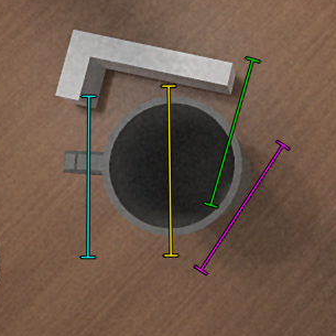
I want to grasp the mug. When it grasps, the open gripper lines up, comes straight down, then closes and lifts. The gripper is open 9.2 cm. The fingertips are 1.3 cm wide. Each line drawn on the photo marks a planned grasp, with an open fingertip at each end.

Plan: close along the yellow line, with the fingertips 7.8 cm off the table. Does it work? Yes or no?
Yes
